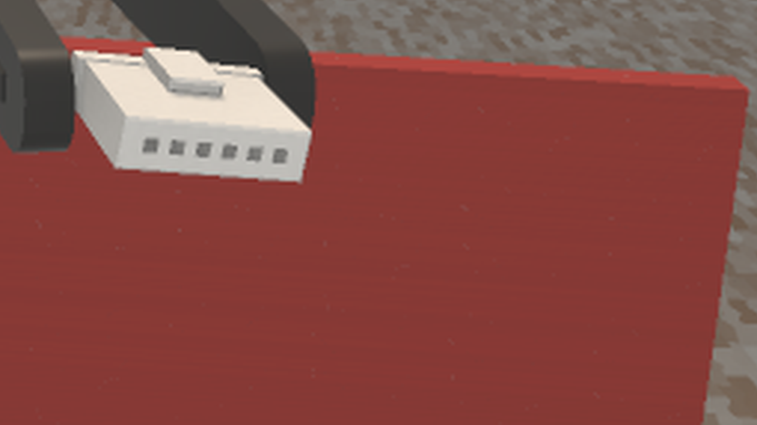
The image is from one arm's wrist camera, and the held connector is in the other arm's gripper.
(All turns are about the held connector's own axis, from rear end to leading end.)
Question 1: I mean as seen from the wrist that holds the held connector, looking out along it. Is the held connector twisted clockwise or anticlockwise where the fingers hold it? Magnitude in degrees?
Anticlockwise, 7°
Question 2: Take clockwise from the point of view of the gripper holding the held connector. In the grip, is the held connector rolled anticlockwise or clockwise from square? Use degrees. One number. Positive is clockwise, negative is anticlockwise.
-7
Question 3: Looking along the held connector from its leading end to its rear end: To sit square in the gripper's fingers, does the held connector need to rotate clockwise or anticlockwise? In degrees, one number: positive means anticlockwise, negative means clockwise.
+7
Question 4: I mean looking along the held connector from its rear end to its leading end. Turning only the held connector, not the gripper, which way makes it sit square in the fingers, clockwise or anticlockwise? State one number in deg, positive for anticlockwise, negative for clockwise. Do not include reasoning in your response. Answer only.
-7
